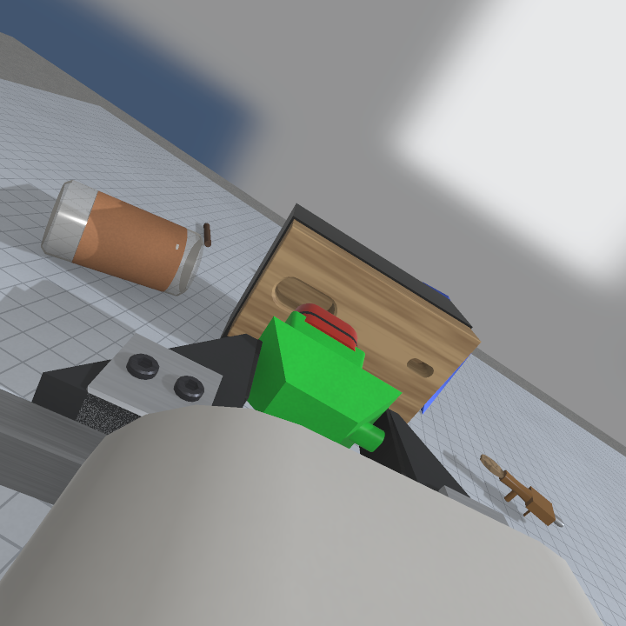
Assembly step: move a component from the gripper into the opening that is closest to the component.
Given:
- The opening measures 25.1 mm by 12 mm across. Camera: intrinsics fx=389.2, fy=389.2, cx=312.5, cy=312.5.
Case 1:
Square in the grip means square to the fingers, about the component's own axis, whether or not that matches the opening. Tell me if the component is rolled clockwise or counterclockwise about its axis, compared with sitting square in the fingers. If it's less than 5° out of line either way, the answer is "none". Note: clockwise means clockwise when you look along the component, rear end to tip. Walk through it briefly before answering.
Across its tip, its midline runs from (297, 309) to (352, 343)
Square in the fingers, that would run from (297, 309) to (352, 343)
So it's rolled about 0°
Answer: none

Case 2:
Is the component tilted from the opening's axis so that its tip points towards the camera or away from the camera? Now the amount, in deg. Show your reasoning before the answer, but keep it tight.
If it were straight, the component would be seen about 26° from end-on
It's seen about 28° from end-on
Its rear end leans 28 - 26 = 2° away from the camera, so its tip points towards the camera
Answer: Towards, 2°

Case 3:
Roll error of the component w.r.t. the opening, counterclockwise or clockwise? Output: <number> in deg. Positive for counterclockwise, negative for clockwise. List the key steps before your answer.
Across its tip, its midline runs from (297, 309) to (352, 343)
Matched to the opening, that would run from (297, 309) to (352, 343)
So it's rolled about 0°
Answer: 0

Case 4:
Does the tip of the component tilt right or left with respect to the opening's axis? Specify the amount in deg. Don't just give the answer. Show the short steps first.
Tip at (325, 326)
30 mm back along its center line: (316, 376)
If it were straight, that would be at (328, 374)
The difference has a component of 11.8 px left
At about 3.54 px/mm, that's 11.8 / 3.54 = 3.3 mm
Its rear end leans asin(3.3 / 30) = 6° that way, so its tip points right
Answer: Right, 6°

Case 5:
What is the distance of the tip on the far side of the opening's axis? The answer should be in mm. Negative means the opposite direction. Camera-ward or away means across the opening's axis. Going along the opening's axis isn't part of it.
3.2

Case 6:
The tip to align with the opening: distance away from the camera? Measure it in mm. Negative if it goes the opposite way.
-3.2

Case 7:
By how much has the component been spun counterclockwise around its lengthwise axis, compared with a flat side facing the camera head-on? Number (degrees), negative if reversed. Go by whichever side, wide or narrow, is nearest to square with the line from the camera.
-24

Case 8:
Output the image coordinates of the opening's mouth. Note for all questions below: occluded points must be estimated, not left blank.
(304, 302)

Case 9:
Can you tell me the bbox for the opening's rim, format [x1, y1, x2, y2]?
[274, 279, 334, 324]

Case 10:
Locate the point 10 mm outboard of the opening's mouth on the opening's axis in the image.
(304, 313)

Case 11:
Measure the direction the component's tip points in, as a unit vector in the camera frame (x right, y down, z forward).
[0.11, -0.43, 0.90]

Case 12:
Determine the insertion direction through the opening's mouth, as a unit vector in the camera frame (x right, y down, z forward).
[0.00, -0.41, 0.91]

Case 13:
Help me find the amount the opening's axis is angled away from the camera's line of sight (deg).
23°

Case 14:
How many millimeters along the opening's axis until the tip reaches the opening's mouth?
14.8 mm

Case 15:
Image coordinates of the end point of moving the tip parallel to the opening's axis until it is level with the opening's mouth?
(324, 309)
